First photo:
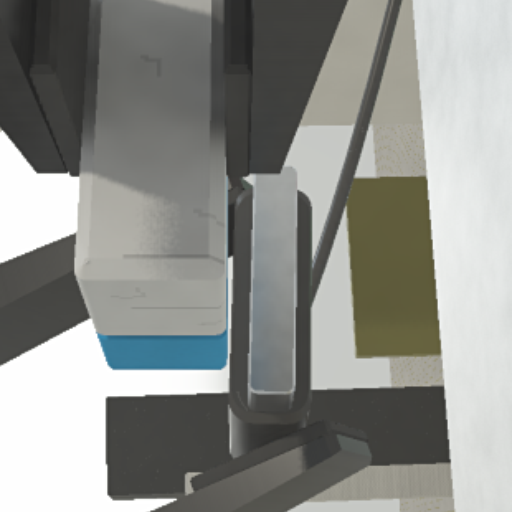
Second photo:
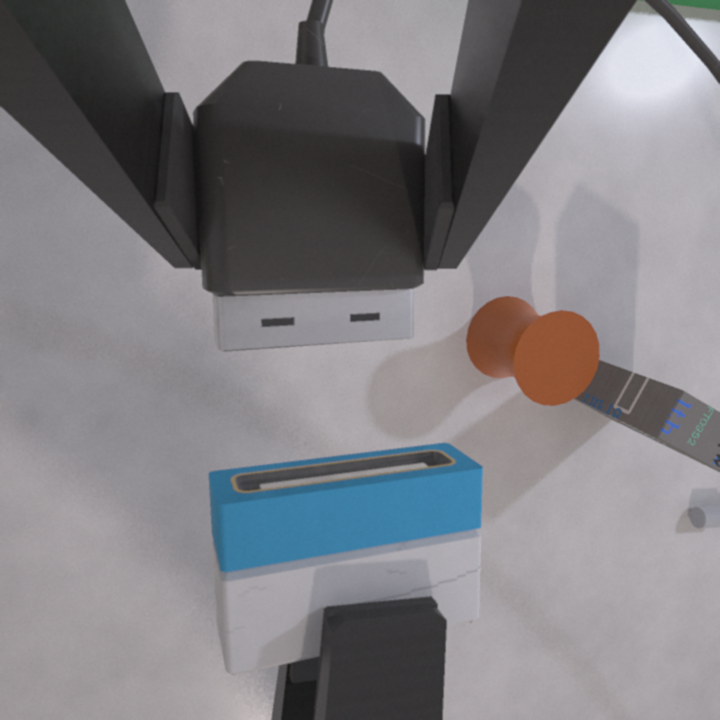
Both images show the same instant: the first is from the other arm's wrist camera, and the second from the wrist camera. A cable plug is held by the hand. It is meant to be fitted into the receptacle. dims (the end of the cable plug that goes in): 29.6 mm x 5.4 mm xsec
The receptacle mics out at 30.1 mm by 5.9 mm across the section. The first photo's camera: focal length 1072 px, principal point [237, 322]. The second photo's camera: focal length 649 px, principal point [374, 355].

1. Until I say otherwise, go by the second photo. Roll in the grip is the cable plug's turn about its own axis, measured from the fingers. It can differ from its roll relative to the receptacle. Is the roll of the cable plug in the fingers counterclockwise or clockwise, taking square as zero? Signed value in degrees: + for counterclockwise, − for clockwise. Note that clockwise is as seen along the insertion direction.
20

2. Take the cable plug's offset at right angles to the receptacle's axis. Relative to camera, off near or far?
Far

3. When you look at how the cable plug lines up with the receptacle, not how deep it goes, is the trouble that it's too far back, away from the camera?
Yes

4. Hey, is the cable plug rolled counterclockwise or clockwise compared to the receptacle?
counterclockwise

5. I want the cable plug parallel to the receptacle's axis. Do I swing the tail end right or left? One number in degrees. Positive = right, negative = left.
0

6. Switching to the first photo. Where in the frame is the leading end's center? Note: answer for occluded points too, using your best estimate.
[273, 274]

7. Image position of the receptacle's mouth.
[170, 206]

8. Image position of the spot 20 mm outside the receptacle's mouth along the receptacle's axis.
[180, 280]

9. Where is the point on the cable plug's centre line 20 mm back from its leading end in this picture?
[269, 332]

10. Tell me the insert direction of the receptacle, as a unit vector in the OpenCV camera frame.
[0.00, -0.36, -0.93]

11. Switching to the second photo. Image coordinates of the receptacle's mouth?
[347, 469]

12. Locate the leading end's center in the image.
[318, 342]

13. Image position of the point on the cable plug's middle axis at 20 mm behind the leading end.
[314, 204]

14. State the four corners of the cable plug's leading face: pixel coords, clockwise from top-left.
[214, 346], [402, 333], [416, 338], [219, 352]

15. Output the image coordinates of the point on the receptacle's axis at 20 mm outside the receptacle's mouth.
[344, 325]

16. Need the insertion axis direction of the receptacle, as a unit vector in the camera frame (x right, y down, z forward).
[0.01, 0.98, 0.19]

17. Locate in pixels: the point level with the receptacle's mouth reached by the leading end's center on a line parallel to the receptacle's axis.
[320, 445]

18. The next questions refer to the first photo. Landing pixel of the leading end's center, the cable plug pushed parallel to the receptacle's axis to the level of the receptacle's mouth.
[278, 213]
